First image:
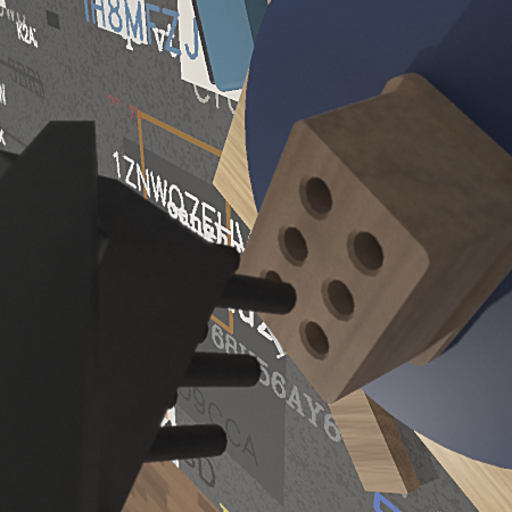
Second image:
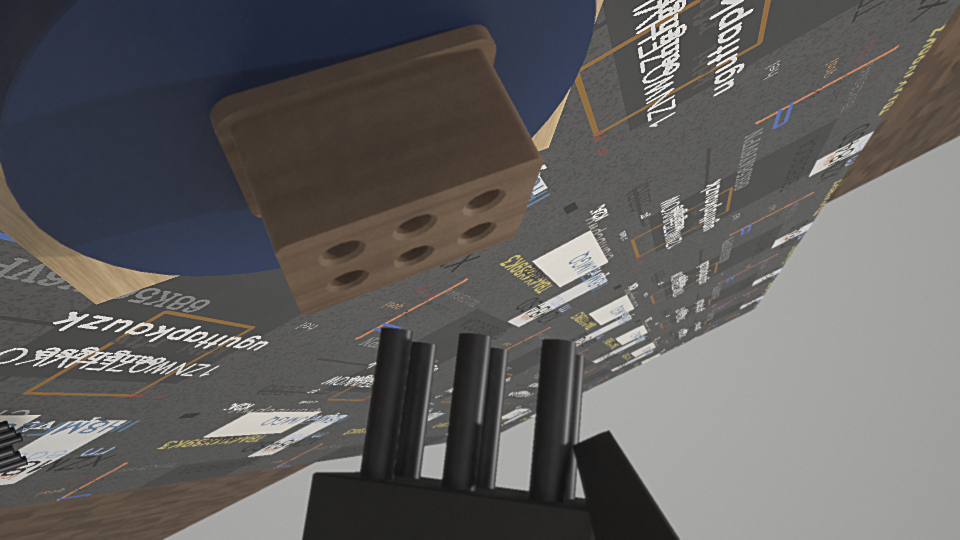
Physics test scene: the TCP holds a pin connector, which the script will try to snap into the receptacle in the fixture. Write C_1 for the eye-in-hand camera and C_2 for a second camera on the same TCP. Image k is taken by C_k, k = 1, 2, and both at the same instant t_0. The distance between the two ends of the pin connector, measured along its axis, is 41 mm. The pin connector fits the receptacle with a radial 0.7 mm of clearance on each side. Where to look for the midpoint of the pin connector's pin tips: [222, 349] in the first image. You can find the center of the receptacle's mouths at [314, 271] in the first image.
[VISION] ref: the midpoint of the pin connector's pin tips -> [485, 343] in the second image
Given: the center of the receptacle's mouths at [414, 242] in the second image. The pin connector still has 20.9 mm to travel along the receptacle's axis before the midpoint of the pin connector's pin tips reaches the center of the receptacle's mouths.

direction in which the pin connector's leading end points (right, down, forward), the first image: [0.69, 0.14, 0.71]
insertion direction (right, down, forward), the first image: [0.83, -0.31, 0.47]
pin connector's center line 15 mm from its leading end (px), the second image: [474, 445]
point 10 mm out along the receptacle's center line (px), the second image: [438, 295]
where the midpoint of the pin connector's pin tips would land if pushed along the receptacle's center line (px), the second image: [431, 226]
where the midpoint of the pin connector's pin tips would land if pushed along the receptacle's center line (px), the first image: [324, 300]
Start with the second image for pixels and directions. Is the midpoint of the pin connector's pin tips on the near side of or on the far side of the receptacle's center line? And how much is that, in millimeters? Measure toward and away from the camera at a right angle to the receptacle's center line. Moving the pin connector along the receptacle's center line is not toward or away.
3.6 mm to the near side
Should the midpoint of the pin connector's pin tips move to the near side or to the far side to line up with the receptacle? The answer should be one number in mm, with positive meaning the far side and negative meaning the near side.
3.6
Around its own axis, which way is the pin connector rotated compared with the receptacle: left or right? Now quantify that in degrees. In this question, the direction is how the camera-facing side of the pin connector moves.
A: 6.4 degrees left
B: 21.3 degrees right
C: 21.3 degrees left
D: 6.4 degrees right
C
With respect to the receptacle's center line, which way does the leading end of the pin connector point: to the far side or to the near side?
near side
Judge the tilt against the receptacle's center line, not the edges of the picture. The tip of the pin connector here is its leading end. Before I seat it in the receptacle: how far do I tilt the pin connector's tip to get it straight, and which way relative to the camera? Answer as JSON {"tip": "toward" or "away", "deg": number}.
{"tip": "away", "deg": 2.2}
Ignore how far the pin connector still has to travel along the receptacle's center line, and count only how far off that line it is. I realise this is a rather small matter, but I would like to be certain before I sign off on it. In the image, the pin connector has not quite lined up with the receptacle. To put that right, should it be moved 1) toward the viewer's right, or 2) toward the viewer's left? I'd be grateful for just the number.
2
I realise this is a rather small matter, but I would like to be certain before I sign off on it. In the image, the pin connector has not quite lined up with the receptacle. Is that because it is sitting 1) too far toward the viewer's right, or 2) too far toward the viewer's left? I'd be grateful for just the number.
1
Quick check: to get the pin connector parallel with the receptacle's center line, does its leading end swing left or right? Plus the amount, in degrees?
30.6 degrees left
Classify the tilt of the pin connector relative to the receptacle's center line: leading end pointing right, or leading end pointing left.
right
